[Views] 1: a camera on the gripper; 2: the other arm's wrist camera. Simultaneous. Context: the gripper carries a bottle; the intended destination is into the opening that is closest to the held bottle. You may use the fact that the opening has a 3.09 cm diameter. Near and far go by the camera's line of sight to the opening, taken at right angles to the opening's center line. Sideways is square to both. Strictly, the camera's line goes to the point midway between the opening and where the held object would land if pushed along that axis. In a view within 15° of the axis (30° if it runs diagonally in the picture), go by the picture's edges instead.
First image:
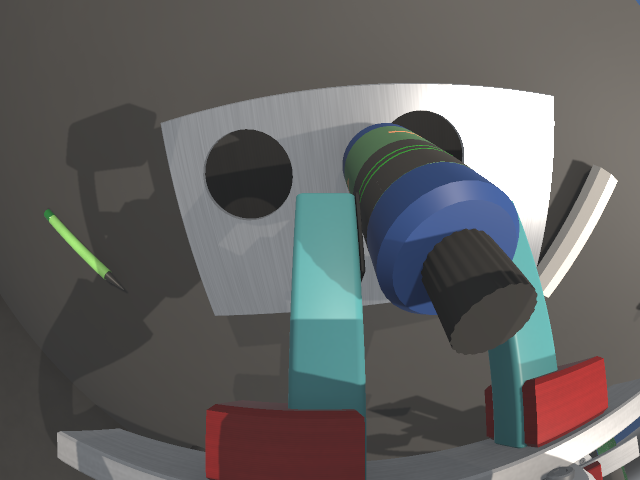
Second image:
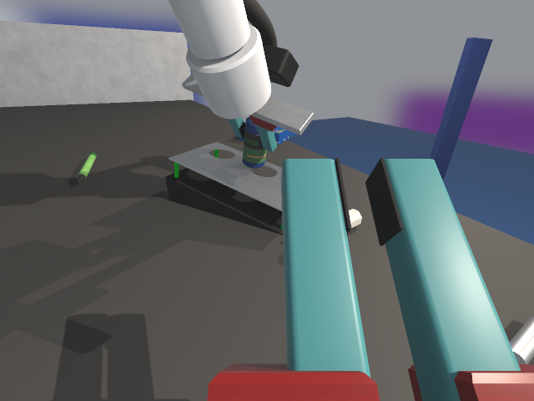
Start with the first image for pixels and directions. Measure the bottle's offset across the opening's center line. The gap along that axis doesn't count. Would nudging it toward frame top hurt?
No

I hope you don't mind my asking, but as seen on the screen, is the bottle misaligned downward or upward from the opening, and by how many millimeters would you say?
Downward, 7.7 mm

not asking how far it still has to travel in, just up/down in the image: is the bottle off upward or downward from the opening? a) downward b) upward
a

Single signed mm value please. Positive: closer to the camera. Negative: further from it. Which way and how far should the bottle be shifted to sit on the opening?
-12.3

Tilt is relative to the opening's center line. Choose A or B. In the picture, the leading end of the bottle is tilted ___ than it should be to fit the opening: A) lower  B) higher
B

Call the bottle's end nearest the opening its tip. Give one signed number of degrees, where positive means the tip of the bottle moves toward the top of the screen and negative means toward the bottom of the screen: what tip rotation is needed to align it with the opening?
-6

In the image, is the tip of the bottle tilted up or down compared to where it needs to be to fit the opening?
up

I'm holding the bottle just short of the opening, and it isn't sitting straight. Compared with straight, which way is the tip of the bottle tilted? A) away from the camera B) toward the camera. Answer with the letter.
B

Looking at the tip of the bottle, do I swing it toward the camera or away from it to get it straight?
Away

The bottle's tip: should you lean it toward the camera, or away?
away
